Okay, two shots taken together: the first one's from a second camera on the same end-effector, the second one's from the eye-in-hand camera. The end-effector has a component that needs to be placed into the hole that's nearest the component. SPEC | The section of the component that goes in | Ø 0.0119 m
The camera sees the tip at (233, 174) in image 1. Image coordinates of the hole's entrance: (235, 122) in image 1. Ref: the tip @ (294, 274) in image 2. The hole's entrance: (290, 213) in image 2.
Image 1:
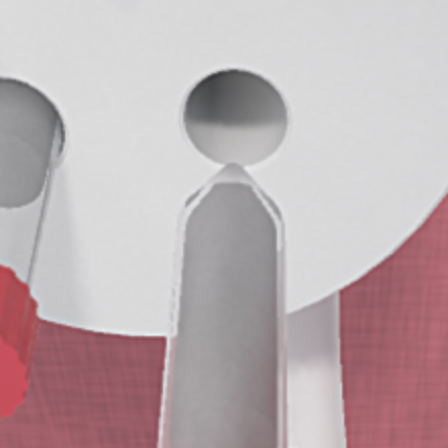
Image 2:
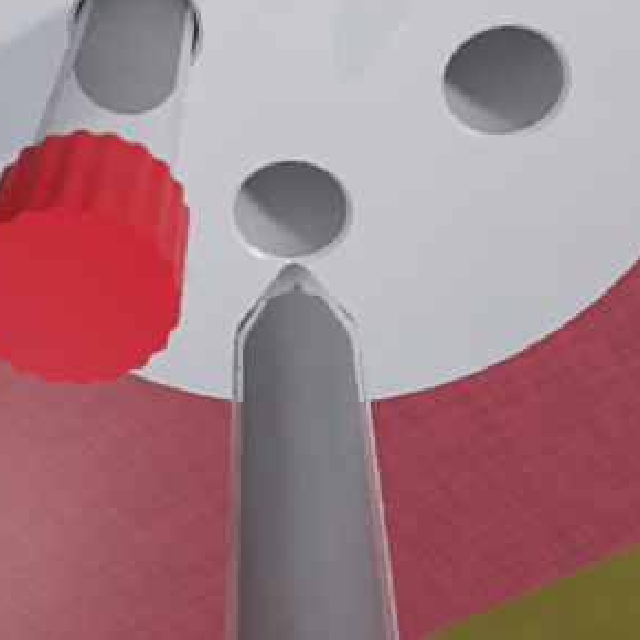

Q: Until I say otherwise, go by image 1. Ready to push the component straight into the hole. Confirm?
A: Yes. It's lined up and straight, so guide it straight in.
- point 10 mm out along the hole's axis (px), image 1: (234, 169)
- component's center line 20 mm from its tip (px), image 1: (229, 283)
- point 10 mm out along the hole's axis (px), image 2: (292, 268)
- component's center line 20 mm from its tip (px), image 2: (301, 417)
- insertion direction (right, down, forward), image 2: [0.00, -0.42, 0.91]
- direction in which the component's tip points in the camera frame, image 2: [0.00, -0.42, 0.91]
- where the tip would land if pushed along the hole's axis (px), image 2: (291, 212)
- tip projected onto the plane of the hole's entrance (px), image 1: (235, 121)
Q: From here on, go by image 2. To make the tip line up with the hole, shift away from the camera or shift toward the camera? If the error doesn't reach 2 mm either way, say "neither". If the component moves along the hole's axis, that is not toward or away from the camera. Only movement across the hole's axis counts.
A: neither
